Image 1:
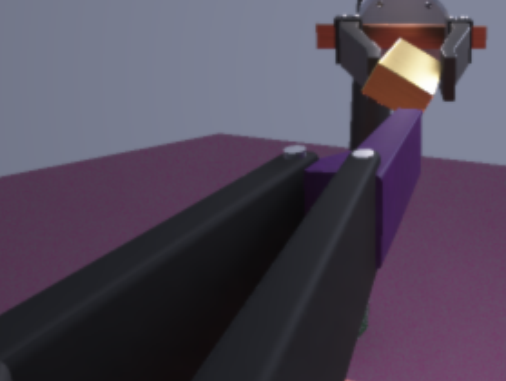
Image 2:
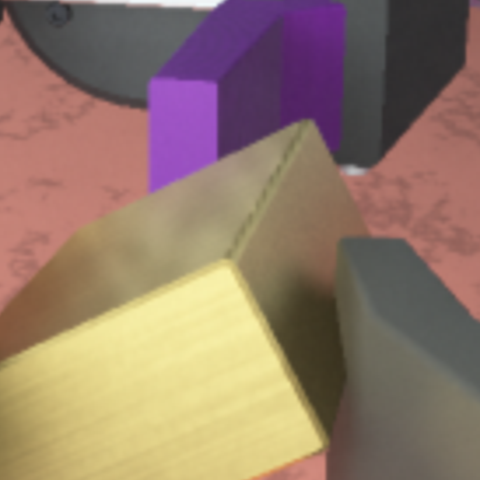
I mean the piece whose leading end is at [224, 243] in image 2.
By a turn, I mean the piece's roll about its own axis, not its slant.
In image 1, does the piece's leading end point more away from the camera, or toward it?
toward

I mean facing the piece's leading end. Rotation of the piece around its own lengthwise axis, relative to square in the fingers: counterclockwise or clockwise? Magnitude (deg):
29 degrees clockwise

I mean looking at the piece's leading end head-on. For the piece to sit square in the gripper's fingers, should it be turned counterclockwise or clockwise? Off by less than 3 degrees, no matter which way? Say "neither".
counterclockwise
